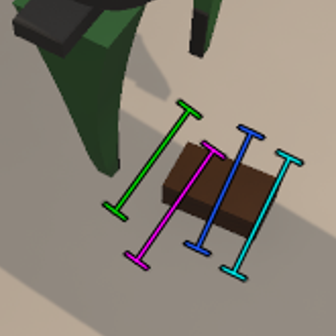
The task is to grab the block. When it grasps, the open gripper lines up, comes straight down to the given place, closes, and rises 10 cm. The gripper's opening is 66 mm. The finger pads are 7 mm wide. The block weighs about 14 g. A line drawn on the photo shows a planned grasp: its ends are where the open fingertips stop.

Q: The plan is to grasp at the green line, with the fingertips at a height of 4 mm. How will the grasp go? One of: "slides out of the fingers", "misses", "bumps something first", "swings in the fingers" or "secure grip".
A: misses
